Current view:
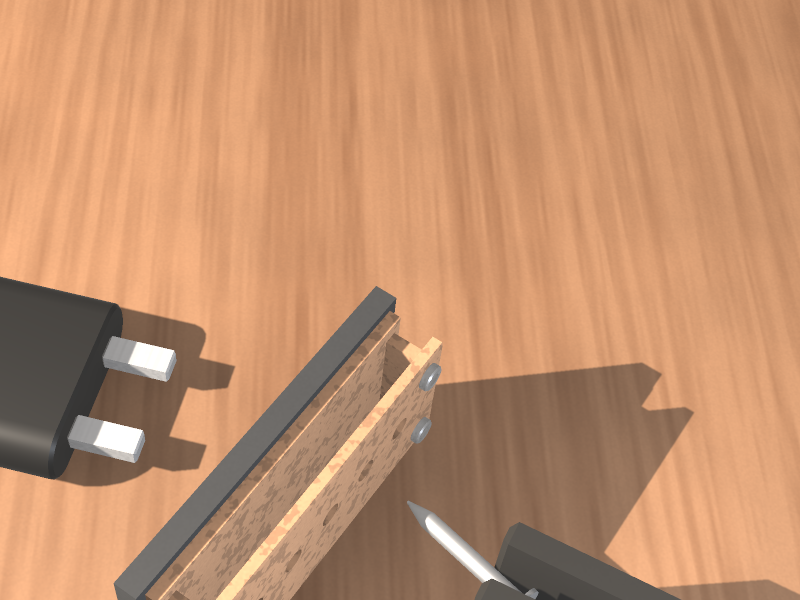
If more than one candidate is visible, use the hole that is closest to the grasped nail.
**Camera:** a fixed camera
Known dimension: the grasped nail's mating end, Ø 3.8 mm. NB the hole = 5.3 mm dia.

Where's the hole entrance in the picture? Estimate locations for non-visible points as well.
[365, 470]
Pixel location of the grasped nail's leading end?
[407, 501]
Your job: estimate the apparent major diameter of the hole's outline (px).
26
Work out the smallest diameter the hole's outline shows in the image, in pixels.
6
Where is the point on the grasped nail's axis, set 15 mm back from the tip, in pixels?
[460, 550]
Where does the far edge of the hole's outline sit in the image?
[368, 472]
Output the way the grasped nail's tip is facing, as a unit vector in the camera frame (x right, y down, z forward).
[-0.71, -0.60, 0.37]
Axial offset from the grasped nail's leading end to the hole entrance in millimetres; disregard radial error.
10.8 mm
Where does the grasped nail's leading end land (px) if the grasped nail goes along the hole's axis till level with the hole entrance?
[364, 473]
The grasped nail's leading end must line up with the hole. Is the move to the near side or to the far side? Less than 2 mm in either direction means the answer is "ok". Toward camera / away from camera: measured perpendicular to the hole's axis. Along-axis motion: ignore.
ok
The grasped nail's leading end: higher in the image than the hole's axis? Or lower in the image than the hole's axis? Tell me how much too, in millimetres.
0.7 mm lower
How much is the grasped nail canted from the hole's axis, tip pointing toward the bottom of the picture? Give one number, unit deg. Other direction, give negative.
-9
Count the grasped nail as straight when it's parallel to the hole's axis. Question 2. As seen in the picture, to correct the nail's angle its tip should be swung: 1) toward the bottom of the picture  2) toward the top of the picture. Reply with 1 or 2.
1
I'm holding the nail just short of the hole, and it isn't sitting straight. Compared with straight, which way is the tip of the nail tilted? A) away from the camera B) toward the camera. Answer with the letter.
A
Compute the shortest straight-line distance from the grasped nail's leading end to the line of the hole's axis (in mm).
0.9
